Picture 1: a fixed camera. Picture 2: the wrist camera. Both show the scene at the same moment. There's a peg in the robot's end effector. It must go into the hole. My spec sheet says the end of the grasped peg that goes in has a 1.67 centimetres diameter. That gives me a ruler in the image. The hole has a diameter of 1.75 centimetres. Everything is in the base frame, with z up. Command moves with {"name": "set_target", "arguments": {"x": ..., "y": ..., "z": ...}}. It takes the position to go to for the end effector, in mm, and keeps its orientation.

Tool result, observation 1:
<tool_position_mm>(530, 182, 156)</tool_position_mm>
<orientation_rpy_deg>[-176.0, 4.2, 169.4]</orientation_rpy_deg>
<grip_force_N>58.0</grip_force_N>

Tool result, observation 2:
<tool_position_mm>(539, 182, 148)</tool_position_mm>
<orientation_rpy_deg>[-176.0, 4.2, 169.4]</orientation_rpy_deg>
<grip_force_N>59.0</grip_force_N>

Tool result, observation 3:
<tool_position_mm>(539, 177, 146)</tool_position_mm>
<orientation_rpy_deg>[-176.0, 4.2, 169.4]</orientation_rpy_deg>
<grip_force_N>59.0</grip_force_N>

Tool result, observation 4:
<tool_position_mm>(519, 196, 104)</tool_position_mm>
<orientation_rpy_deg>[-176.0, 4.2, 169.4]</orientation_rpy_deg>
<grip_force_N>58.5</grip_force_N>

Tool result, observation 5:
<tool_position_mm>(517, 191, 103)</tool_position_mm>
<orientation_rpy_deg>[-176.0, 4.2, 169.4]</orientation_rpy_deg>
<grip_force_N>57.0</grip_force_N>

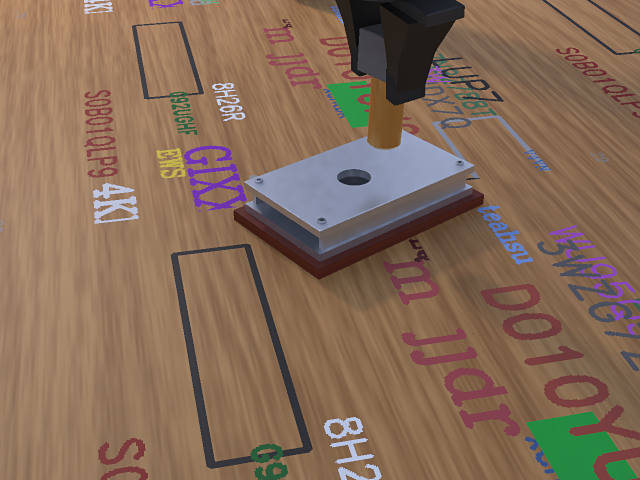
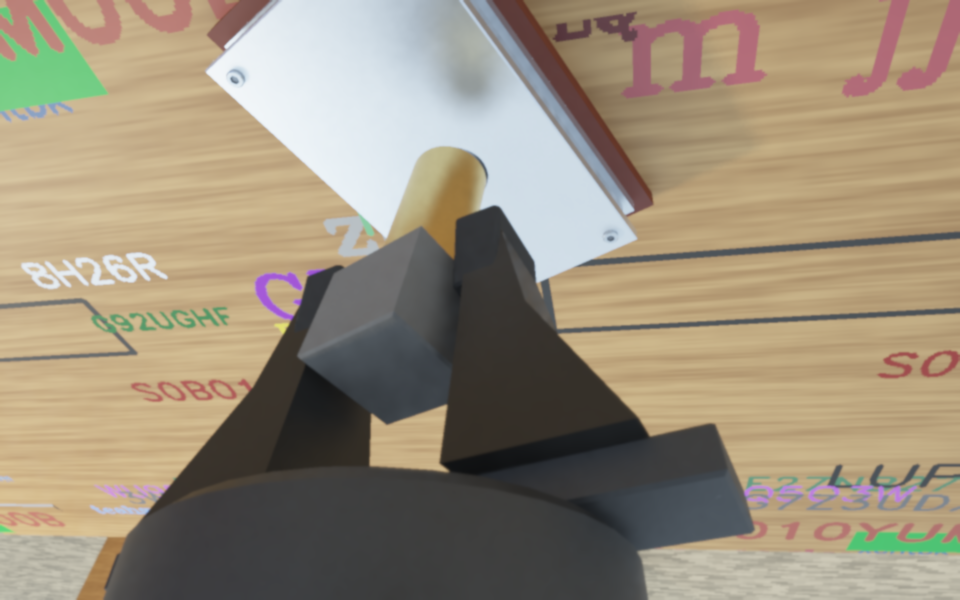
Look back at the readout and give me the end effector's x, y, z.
(517, 191, 103)

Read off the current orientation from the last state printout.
[-176.0, 4.2, 169.4]

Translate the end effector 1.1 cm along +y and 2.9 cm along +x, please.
{"name": "set_target", "arguments": {"x": 546, "y": 202, "z": 103}}
